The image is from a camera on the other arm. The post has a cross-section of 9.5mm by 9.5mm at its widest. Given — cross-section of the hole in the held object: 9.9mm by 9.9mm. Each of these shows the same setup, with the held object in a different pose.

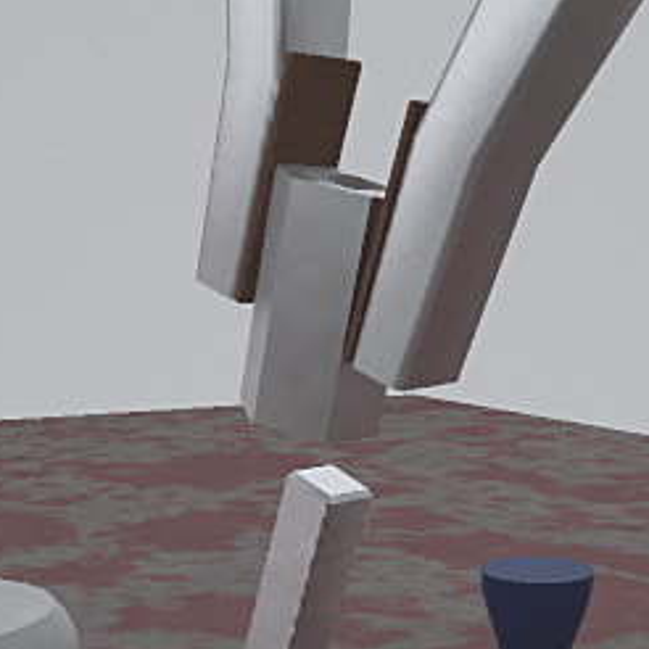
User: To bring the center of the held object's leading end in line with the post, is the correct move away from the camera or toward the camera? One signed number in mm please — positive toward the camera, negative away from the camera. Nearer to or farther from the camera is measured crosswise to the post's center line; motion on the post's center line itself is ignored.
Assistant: -5.8
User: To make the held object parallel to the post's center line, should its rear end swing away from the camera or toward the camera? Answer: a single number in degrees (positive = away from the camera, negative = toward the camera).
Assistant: -3.4
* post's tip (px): (331, 480)
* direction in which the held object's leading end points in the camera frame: [-0.19, 0.88, 0.43]
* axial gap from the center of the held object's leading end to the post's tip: 10.4 mm

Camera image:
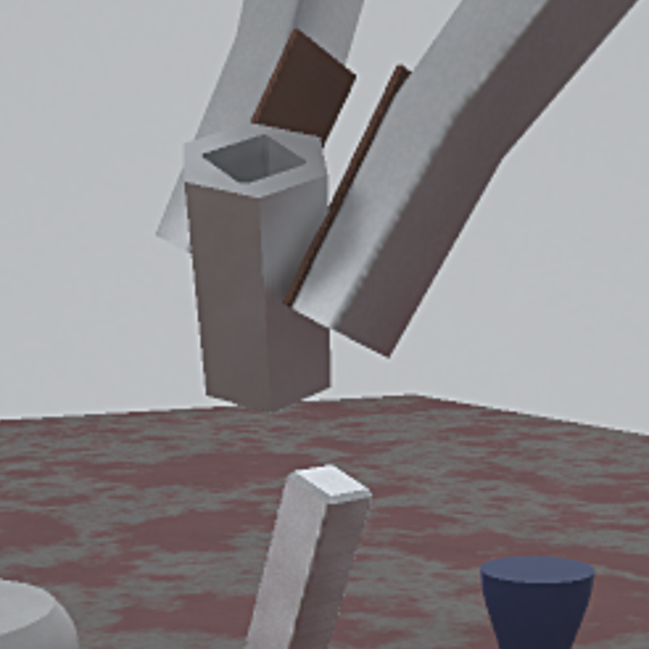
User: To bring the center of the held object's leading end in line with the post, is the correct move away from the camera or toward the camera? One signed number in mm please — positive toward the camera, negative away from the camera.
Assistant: 3.0
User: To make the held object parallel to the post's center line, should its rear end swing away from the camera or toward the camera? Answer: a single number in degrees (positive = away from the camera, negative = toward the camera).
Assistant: 16.9
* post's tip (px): (331, 480)
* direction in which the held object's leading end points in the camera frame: [-0.01, 0.70, 0.72]
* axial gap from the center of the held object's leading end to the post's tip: 12.4 mm

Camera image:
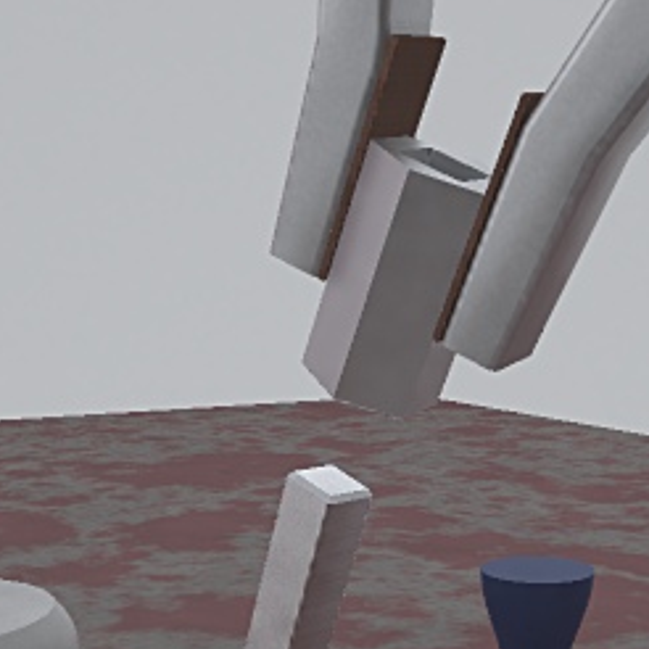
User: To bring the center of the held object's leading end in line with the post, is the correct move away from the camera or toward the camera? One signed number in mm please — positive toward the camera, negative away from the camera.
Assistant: 1.7
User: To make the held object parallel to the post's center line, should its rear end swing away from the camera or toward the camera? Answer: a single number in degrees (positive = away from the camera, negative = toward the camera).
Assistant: 3.1
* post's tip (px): (331, 480)
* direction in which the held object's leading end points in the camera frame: [-0.30, 0.79, 0.53]
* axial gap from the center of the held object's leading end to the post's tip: 14.9 mm

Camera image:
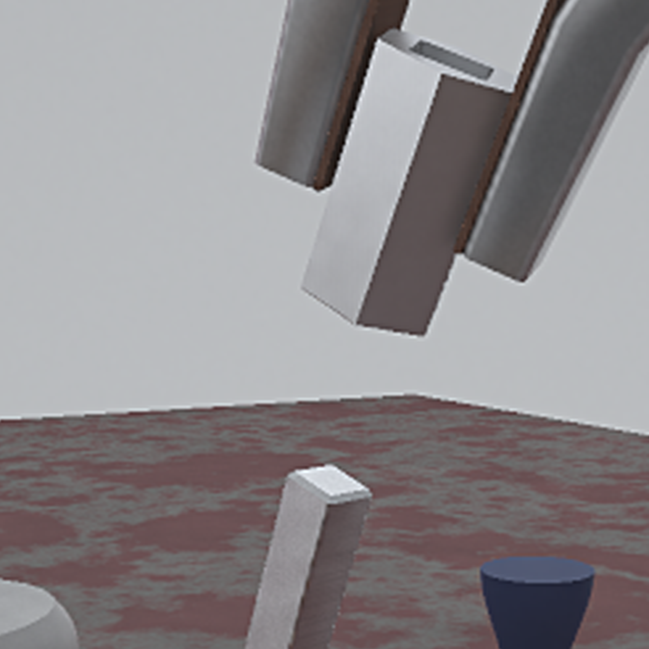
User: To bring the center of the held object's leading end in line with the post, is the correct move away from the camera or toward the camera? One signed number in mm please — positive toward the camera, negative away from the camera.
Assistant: -1.8
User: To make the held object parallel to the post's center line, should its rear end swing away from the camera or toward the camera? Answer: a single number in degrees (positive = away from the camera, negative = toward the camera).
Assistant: 4.7
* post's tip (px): (331, 480)
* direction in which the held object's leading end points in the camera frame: [-0.31, 0.78, 0.55]
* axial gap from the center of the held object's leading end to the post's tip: 27.4 mm

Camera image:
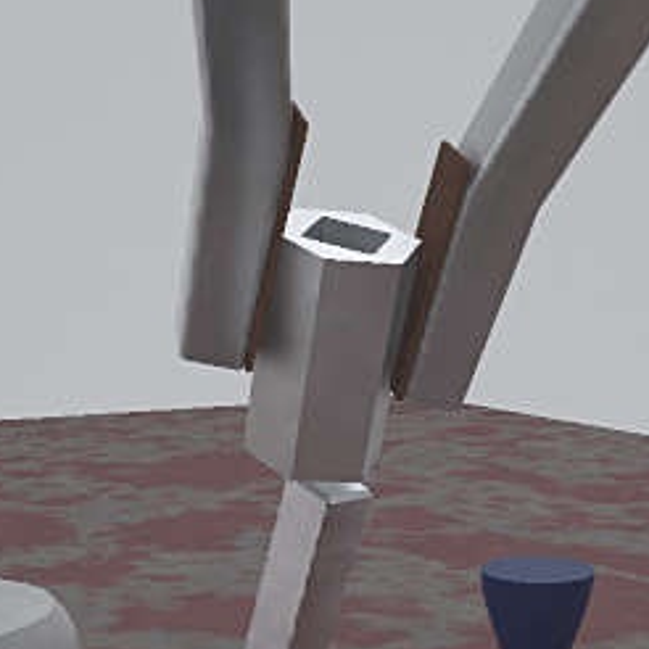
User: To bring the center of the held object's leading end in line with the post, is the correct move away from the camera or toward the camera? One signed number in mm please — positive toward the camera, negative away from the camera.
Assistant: -1.6
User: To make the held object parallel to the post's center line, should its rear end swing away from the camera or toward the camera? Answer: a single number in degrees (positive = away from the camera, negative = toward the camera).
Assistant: 5.9
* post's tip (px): (331, 480)
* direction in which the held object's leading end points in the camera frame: [-0.16, 0.80, 0.57]
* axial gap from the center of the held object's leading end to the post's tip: 4.2 mm
